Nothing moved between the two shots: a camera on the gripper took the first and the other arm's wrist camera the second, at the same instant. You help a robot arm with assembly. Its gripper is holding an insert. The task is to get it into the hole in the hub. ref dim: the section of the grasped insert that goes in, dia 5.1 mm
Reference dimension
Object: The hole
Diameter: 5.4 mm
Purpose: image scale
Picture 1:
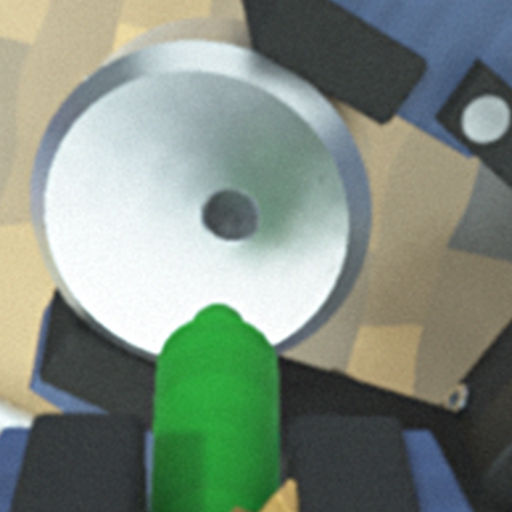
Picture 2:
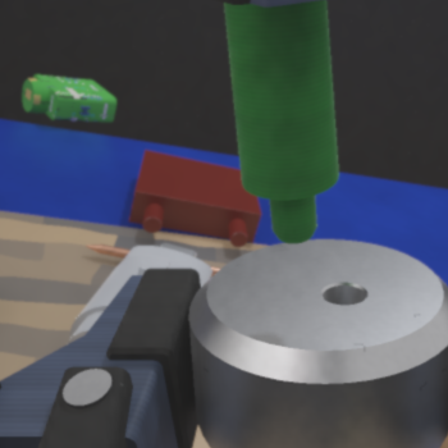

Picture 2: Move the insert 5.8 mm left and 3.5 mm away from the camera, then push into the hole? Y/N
No. That move goes the wrong way. Tilt the insert's rear end 3° right and 10° away from the camera, pivoting on its leading end. Shift the insert 5.8 mm right and 3.5 mm away from the camera. Then guide it straight in.
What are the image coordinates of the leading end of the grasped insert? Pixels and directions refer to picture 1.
[218, 320]
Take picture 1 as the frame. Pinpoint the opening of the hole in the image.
[230, 216]
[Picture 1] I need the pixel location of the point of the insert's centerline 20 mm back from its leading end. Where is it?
[215, 462]
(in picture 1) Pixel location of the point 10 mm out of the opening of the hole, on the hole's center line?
[216, 254]
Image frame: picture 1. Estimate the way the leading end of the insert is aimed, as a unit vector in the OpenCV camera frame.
[-0.01, -0.47, 0.88]
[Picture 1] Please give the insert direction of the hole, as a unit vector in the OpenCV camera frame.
[0.11, -0.35, 0.93]
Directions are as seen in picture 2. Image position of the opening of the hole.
[344, 293]
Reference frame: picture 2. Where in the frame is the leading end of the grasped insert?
[295, 234]
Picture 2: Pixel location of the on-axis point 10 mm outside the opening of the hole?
[345, 217]
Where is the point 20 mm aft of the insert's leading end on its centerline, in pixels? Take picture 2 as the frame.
[280, 58]
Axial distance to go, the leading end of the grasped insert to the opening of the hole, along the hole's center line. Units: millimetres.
9.3 mm
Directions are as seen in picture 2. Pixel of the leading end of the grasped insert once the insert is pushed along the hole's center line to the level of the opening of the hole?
[296, 307]
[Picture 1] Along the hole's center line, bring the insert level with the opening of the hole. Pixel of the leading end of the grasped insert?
[230, 281]
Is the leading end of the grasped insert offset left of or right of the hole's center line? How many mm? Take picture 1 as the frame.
Right, 2.0 mm
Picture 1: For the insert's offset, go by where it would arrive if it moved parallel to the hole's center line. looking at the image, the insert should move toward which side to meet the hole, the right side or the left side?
the left side
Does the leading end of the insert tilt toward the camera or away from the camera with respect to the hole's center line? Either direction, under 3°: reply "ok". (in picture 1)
Toward
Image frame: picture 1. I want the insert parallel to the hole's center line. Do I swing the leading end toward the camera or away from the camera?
Away
